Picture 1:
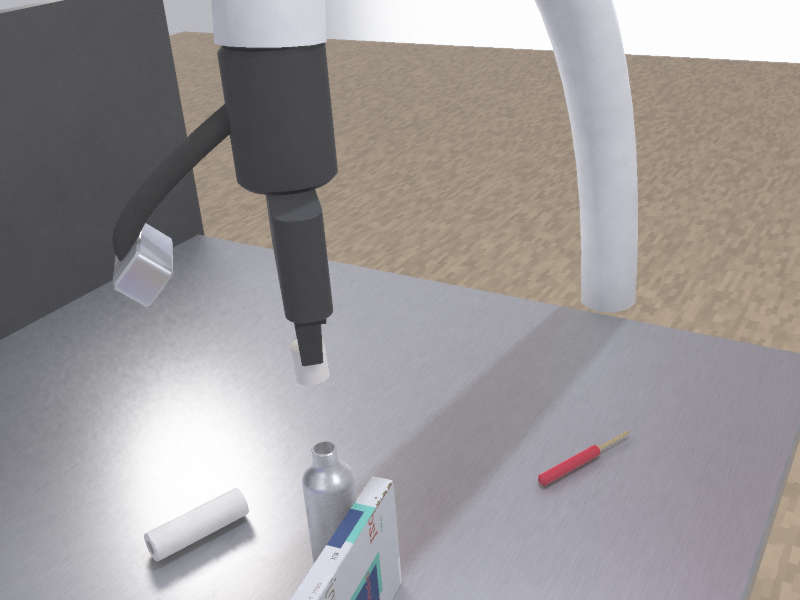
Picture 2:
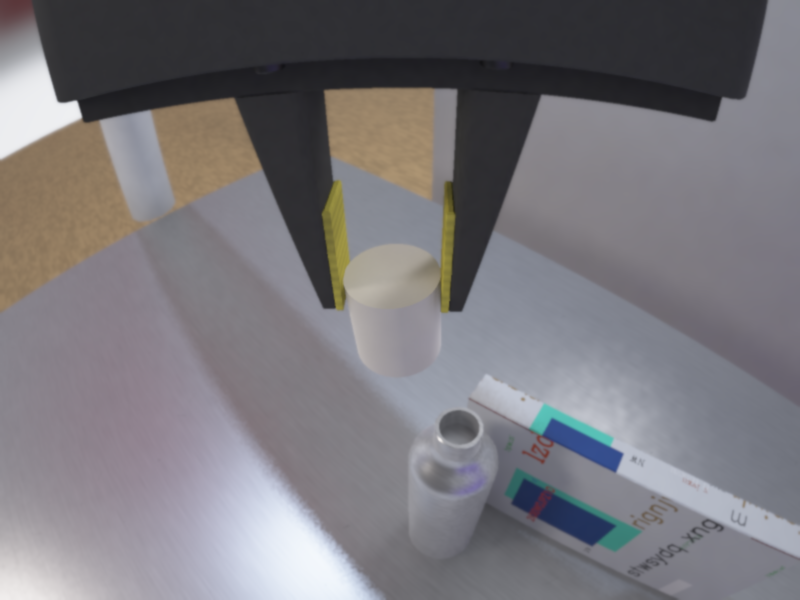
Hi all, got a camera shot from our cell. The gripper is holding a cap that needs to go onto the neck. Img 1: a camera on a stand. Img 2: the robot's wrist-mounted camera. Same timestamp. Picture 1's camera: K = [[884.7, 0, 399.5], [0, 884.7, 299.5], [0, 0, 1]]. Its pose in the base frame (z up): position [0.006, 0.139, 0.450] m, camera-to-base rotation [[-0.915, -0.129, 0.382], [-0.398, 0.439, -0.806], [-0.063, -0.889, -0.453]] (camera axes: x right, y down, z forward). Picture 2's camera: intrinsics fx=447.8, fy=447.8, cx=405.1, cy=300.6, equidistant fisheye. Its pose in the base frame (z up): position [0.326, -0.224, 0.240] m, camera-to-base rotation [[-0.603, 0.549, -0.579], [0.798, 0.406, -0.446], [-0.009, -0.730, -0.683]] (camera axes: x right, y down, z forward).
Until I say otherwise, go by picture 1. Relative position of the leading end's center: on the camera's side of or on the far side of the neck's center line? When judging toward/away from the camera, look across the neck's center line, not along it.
Far side
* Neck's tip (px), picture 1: (324, 448)
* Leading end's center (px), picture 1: (312, 377)
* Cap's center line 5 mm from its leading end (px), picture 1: (311, 370)
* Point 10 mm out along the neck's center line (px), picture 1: (322, 435)
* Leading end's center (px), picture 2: (399, 344)
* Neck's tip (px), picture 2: (459, 427)
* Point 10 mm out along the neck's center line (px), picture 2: (462, 410)
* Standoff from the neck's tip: 42.0 mm
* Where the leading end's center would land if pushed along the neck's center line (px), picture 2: (401, 427)
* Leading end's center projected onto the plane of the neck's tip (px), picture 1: (319, 431)
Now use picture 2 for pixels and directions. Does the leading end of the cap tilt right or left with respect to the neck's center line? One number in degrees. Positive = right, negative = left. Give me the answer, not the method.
3
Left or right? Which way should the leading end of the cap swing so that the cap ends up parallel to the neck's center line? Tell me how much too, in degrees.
3 deg left
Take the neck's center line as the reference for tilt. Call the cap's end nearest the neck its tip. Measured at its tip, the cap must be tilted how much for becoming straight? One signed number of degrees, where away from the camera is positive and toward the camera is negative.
-2°
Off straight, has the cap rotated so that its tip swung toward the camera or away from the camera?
Away from the camera
